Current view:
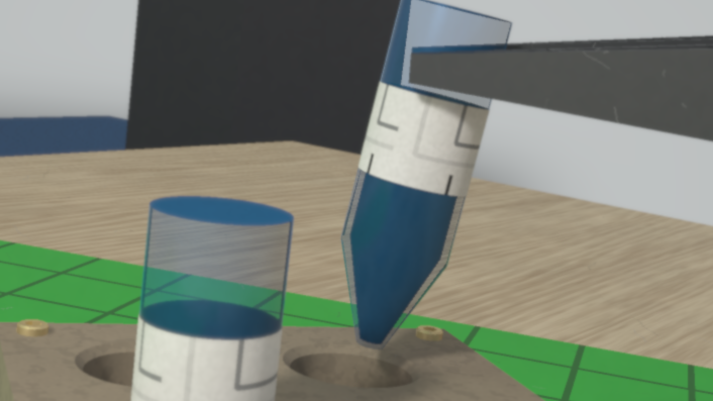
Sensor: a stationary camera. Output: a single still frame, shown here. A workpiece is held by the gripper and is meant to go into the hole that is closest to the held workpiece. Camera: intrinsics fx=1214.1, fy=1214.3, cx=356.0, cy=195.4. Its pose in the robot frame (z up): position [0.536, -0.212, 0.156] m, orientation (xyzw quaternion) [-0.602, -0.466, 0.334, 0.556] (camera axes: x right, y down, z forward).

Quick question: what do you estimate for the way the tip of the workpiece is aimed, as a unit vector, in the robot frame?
[-0.03, -0.13, -0.99]
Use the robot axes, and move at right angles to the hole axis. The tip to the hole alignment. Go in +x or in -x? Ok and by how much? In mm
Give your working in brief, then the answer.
Move right ≈ -2.5 mm, along [0.38, 0.92, 0.00]
Move away from the camera ≈ -1.5 mm, along [-0.92, 0.38, 0.00]
x: -2.5 × 0.38 + -1.5 × -0.92 = 0.4 mm
So: 0.4 mm +x
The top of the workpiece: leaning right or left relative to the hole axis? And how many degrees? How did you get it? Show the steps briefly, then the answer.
Tip at (369, 344)
50 mm back along its center line: (446, 52)
If it were straight, that would be at (406, 45)
The difference has a component of 40.5 px right
At about 6.23 px/mm, that's 40.5 / 6.23 = 6.5 mm
Its top leans asin(6.5 / 50) = 7° that way, so its tip points left
So: 7° right
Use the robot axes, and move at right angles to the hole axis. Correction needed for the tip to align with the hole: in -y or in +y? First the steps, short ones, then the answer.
Move right ≈ -2.5 mm, along [0.38, 0.92, 0.00]
Move away from the camera ≈ -1.5 mm, along [-0.92, 0.38, 0.00]
y: -2.5 × 0.92 + -1.5 × 0.38 = -2.9 mm
So: -y
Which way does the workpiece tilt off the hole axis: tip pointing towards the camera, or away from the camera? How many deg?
1° towards
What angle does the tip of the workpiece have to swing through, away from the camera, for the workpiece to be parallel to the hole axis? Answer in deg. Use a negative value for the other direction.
1
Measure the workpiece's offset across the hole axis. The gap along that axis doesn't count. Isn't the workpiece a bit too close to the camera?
No
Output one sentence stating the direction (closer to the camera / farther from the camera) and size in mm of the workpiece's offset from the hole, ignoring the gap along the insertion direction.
The workpiece is 1.5 mm farther from the camera.
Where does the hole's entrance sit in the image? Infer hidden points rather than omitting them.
(352, 364)
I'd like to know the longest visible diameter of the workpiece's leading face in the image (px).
27
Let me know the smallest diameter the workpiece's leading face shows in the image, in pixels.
7
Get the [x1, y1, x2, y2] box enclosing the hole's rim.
[290, 345, 413, 384]
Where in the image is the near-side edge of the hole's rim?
(349, 383)
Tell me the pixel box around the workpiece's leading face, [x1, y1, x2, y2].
[356, 339, 382, 349]
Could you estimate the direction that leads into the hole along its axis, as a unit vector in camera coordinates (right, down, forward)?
[-0.12, 0.98, 0.16]
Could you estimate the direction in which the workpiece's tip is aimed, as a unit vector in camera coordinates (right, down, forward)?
[-0.24, 0.96, 0.14]
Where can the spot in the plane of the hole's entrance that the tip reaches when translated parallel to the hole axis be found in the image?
(367, 363)
